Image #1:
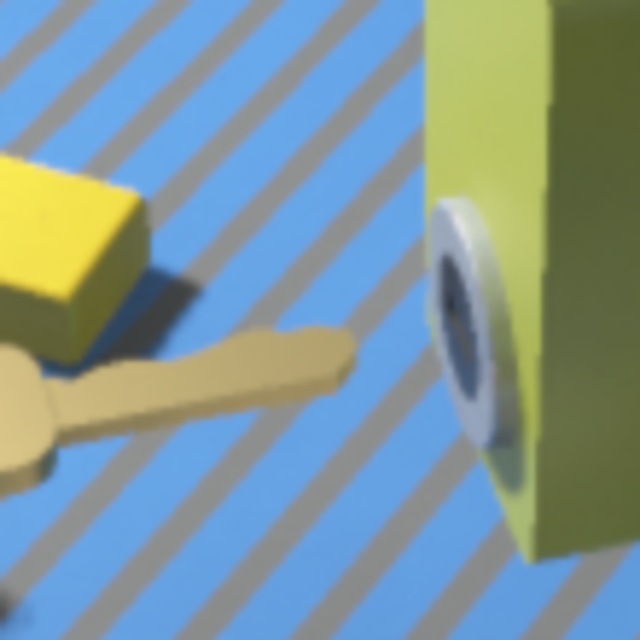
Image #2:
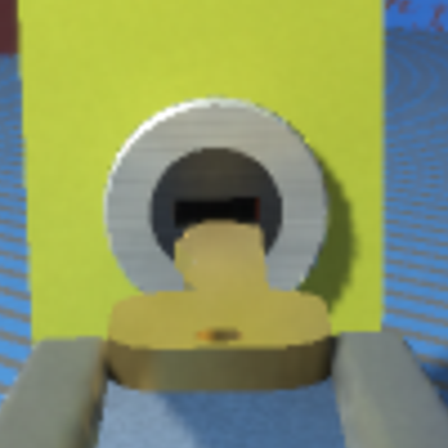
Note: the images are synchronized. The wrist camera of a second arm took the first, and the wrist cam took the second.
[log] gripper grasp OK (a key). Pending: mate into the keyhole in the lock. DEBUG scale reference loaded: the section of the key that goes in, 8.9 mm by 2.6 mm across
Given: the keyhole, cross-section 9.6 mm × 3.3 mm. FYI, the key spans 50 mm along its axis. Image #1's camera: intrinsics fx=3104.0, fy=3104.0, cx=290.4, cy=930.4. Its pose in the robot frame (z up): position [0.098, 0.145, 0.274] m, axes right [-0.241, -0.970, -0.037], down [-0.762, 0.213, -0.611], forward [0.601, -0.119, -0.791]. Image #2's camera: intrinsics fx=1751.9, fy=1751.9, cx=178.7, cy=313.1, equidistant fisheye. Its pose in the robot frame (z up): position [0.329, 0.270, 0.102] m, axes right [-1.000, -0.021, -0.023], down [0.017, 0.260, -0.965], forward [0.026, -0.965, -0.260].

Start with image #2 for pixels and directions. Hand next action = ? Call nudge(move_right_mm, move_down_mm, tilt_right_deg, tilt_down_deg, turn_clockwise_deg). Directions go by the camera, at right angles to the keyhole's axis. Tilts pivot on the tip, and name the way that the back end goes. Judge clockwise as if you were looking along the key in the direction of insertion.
nudge(-0.1, 0.0, 0, 0, 0)
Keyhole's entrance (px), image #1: (458, 327)
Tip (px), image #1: (353, 349)
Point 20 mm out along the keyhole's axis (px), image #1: (267, 365)
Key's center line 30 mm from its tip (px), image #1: (62, 406)
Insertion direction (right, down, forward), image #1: [0.97, -0.21, 0.12]
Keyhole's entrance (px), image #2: (216, 212)
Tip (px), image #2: (217, 234)
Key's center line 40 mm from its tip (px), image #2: (219, 336)
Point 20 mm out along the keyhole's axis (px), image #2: (216, 253)
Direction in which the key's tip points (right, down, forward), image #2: [0.02, -0.26, 0.97]
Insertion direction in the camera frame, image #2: [0.02, -0.26, 0.97]
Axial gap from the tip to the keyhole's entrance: 11 mm
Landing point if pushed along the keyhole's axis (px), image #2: (217, 212)
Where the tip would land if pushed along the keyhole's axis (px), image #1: (459, 328)
